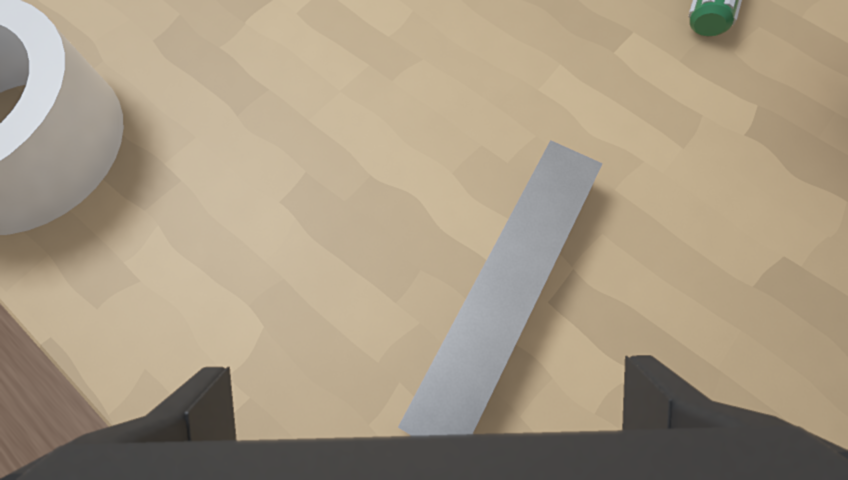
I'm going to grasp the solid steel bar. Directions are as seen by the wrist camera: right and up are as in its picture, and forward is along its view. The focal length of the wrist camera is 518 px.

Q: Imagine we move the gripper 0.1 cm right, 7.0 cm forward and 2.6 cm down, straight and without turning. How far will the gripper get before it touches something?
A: All the way

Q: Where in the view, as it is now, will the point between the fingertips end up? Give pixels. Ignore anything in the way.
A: [428, 411]

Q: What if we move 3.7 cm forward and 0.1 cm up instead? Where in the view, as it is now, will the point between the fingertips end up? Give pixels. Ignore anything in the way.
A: [427, 359]

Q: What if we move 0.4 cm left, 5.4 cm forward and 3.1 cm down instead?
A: [415, 438]
